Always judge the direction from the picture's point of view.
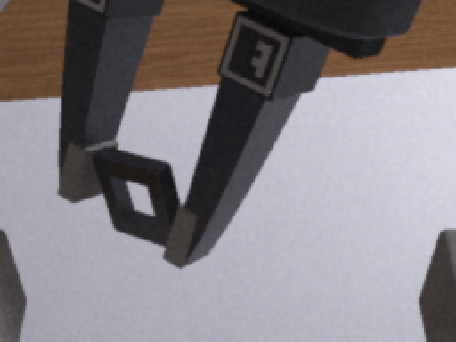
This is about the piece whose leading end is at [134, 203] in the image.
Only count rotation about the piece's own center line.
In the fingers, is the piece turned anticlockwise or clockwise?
Anticlockwise
